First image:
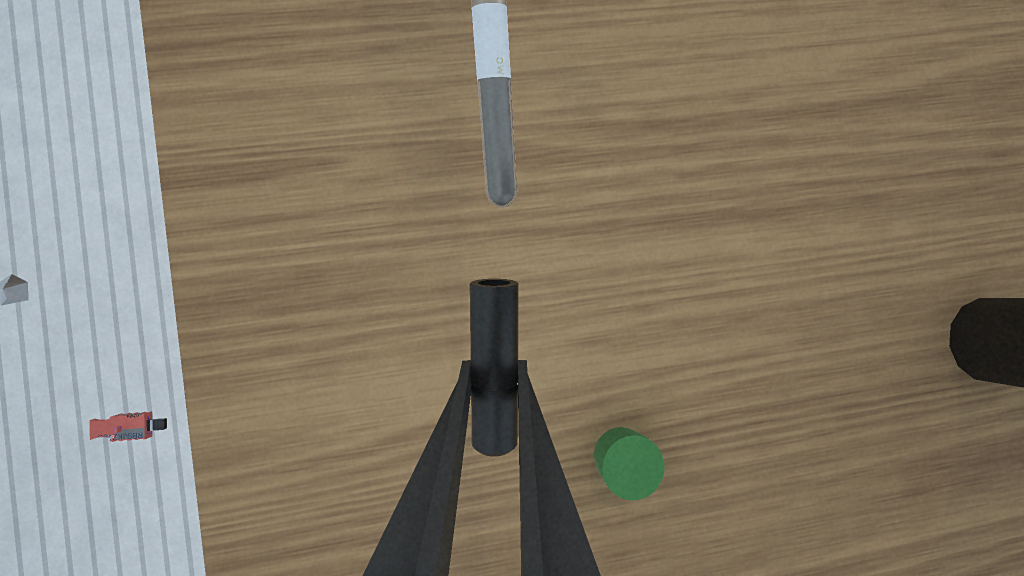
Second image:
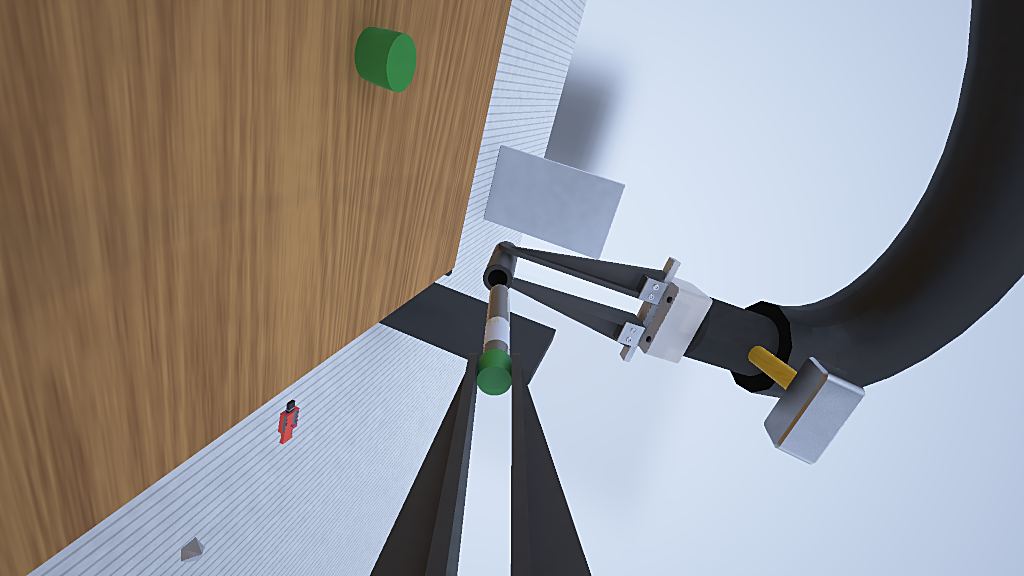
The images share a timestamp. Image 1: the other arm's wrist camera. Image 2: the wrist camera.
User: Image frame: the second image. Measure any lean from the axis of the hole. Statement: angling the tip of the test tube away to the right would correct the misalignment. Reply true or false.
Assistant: true

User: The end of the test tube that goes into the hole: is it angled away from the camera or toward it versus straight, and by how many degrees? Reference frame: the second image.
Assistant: Toward the camera, 4°

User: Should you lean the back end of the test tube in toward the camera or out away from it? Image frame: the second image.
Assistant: toward

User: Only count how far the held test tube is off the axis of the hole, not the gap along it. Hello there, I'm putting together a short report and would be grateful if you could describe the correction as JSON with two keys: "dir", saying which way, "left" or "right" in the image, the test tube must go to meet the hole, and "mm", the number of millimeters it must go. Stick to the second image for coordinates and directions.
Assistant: {"dir": "left", "mm": 3.3}

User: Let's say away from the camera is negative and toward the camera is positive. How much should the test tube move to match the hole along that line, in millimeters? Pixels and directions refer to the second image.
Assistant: -3.1 mm

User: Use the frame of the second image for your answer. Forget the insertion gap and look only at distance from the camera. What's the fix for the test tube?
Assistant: Move it away from the camera.
